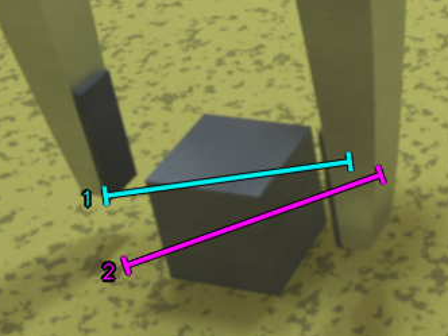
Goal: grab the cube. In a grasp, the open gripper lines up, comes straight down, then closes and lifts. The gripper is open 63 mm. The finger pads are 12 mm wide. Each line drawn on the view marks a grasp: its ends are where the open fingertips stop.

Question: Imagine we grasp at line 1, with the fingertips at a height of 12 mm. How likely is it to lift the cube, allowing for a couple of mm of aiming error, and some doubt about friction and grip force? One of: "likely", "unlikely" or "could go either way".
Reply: unlikely
